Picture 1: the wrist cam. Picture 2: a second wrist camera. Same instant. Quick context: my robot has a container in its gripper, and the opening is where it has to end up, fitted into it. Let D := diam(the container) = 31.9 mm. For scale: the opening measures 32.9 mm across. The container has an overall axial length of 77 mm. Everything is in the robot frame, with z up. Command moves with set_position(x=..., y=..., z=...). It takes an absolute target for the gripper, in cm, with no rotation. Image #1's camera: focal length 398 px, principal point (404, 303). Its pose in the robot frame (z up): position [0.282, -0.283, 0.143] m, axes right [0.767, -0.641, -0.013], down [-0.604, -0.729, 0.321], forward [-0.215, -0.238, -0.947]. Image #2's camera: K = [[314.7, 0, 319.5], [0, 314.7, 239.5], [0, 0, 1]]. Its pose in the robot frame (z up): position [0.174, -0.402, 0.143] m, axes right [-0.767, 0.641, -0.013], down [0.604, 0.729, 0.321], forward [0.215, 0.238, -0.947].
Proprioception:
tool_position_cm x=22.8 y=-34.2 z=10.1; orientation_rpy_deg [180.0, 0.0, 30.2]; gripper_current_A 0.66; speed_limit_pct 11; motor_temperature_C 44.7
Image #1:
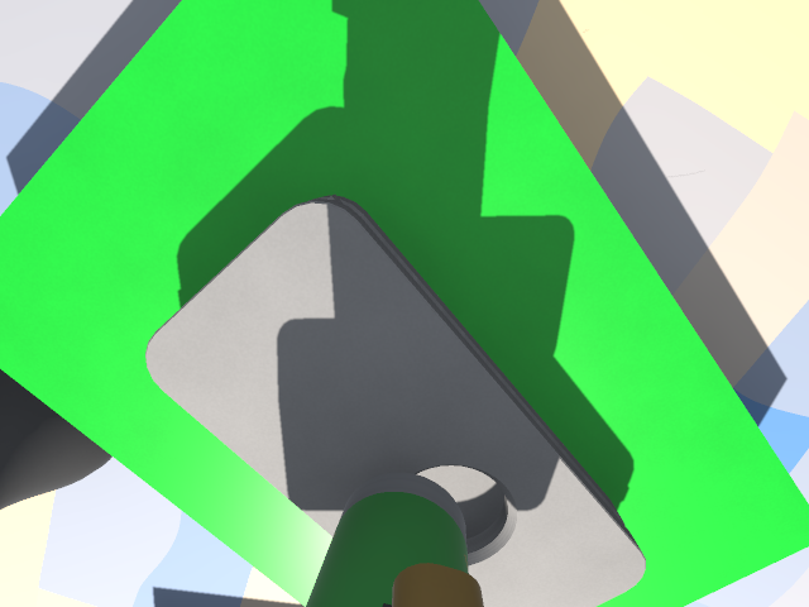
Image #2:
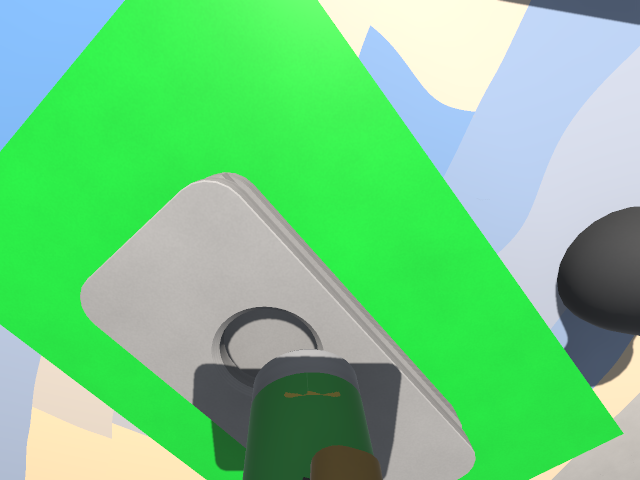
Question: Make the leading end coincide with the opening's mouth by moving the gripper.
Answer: set_position(x=23.5, y=-35.4, z=9.5)
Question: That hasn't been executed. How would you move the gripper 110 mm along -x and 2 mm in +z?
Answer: set_position(x=11.8, y=-34.2, z=10.3)
